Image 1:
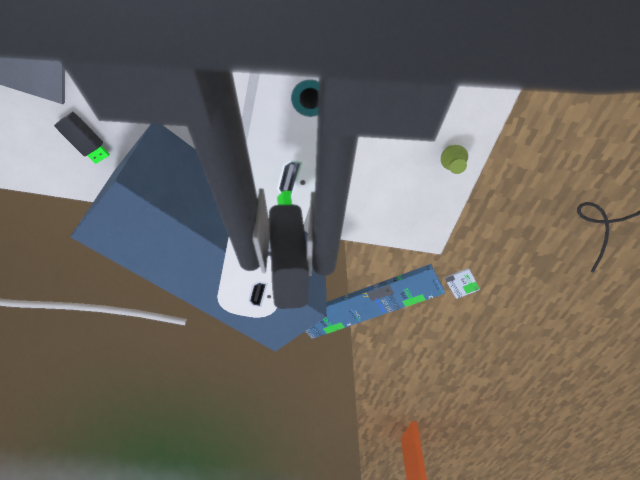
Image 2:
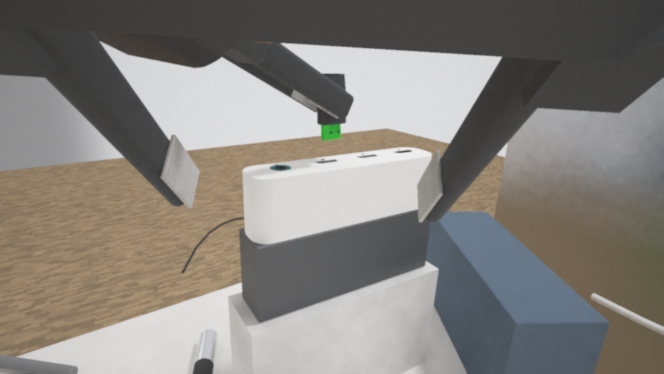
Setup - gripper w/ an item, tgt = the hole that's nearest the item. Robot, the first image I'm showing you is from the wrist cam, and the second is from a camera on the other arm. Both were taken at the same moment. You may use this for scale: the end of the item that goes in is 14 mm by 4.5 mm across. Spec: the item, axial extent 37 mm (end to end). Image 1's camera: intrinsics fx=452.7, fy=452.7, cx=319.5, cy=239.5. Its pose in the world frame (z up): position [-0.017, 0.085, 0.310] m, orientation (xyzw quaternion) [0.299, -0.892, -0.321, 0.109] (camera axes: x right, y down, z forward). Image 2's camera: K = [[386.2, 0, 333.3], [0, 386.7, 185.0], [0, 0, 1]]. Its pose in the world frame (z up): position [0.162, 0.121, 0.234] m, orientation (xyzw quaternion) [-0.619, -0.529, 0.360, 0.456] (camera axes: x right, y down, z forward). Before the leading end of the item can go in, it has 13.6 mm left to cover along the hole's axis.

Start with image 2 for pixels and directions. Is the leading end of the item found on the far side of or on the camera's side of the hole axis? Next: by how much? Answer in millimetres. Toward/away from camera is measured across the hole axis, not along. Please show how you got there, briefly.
Image 2: leading end at (332, 139), hole at (327, 161)
Image 1: leading end at (284, 207), hole at (288, 179)
Let g be the gap along the axis, d the offset away from image 2's camera, and s the offset to the right in image 2
s ≈ 2.7 mm
In image 2 it looks 13.5 mm out along the axis: 0.96 g + 0.27 d = 13.5
In image 1 it looks -0.6 mm across the axis (right is positive): 0.76 d - 0.65 s = -0.6
Solving: g = 13.6 mm, d = 1.5 mm
Final answer: far side, 1.5 mm
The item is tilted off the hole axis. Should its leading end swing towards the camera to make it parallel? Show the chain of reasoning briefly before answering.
If it were straight, the item would be seen about 78° from end-on
It's seen about 83° from end-on
Its tail end leans 83 - 78 = 5° away from the camera, so its leading end points towards the camera
Final answer: no
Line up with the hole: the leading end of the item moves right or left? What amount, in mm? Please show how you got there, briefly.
Leading end at (332, 139), hole at (327, 161)
Gap along the axis ≈ 13.6 mm
Pushed straight in, it lands at (331, 161)
Its miss has a component of 4.4 px right
Scale that way ≈ 1.65 px/mm
Offset = 4.4 / 1.65 = 2.7 mm
Final answer: left, 2.7 mm
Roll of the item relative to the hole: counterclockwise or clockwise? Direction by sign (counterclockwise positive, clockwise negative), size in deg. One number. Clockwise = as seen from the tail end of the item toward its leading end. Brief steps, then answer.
Across its leading end, its midline runs from (323, 140) to (340, 138)
Matched to the hole, that would run from (322, 140) to (342, 138)
So it's rolled about 13° counterclockwise
Final answer: 13
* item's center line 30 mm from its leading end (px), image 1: (289, 270)
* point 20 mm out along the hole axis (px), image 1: (285, 211)
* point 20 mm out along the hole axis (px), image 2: (328, 128)
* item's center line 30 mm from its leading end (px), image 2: (331, 87)
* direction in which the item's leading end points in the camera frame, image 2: [0.02, 0.97, 0.23]
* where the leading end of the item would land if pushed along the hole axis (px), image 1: (286, 185)
